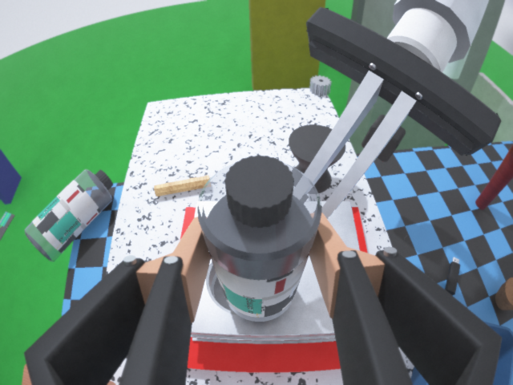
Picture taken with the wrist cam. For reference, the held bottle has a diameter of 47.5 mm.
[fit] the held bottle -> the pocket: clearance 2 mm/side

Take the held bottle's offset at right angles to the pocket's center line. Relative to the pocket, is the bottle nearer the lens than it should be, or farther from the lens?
Nearer
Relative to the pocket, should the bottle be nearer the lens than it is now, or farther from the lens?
Farther
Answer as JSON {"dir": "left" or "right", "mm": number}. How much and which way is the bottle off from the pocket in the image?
{"dir": "right", "mm": 9.4}
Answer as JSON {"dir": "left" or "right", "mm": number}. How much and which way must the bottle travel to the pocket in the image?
{"dir": "left", "mm": 9.4}
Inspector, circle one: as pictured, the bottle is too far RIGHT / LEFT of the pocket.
Right
